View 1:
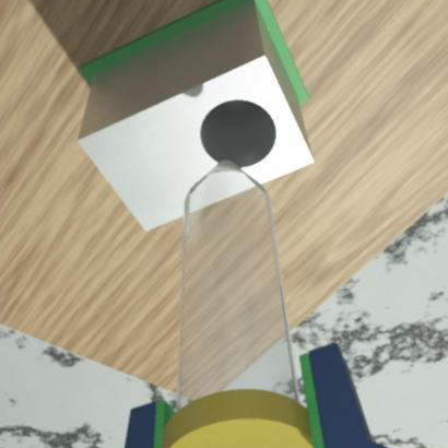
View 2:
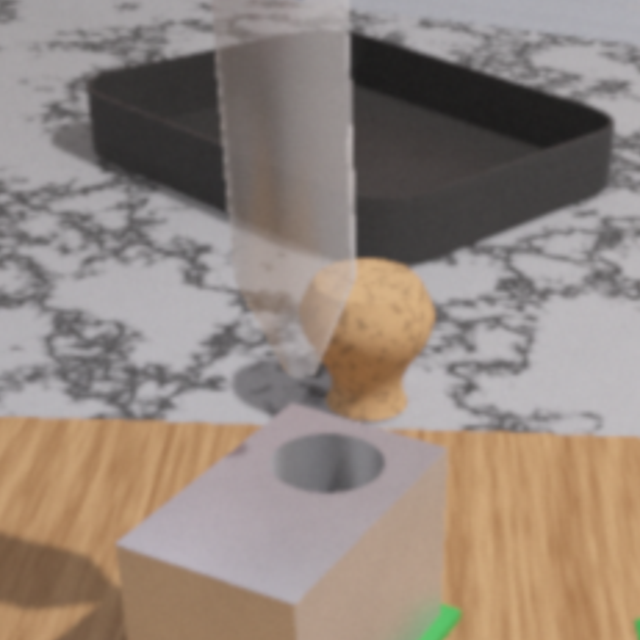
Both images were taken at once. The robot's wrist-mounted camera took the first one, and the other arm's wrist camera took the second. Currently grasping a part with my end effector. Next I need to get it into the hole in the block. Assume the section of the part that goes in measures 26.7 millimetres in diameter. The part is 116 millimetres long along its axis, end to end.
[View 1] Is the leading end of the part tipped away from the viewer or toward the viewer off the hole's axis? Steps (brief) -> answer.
Leading end at (225, 169)
50 mm back along its center line: (231, 262)
If it were straight, that would be at (232, 268)
The difference has a component of 5.2 px toward the viewer
At about 2.74 px/mm, that's 5.2 / 2.74 = 1.9 mm
Its rear end leans asin(1.9 / 50) = 2° that way, so its leading end points away from the viewer
Answer: Away

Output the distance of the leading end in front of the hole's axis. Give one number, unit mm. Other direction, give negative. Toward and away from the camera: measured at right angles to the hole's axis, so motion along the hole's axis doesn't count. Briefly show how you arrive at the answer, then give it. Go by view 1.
View 1: leading end at (225, 169), hole at (238, 135)
View 2: leading end at (301, 371), hole at (327, 462)
Let g be the gap along the axis, d the offset away from view 1's camera, and s the offset to the right in view 1
s ≈ -5.4 mm
In view 1 it looks 10.5 mm out along the axis: 0.5 g + 0.87 d + 0.02 s = 10.5
In view 2 it looks 21.4 mm out along the axis: 0.85 g - 0.42 d + 0.32 s = 21.4
Solving: g = 25.9 mm, d = -2.7 mm
Answer: 2.7

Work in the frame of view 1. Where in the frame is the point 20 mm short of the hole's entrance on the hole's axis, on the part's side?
(241, 165)

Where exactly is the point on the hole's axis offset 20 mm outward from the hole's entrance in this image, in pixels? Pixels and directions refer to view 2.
(326, 391)

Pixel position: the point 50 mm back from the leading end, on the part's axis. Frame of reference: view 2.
(289, 162)

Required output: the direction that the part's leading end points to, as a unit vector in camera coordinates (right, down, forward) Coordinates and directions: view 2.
[-0.05, 0.84, 0.54]

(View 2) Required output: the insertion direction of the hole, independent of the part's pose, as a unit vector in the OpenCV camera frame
[-0.08, 0.82, 0.56]

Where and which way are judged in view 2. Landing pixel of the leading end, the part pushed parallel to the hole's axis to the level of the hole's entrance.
(303, 464)

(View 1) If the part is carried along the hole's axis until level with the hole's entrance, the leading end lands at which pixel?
(223, 129)
